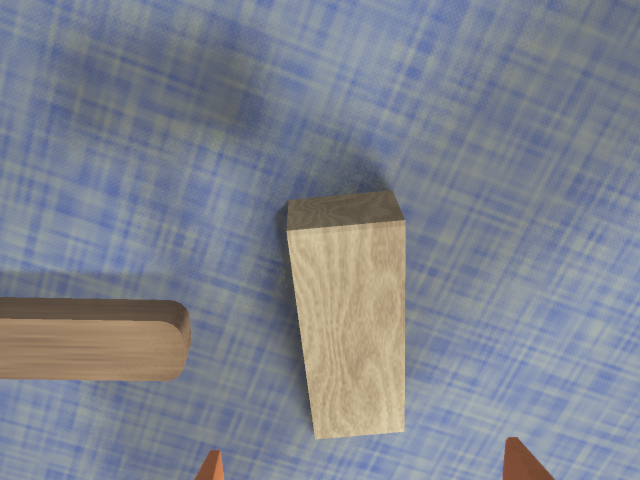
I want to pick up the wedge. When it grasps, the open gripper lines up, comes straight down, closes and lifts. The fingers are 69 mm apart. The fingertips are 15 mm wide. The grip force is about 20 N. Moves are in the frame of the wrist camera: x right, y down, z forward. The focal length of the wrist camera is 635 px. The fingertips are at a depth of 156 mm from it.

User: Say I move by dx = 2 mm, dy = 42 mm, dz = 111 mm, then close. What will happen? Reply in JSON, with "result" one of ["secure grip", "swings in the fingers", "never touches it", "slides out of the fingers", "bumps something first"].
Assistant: {"result": "never touches it"}
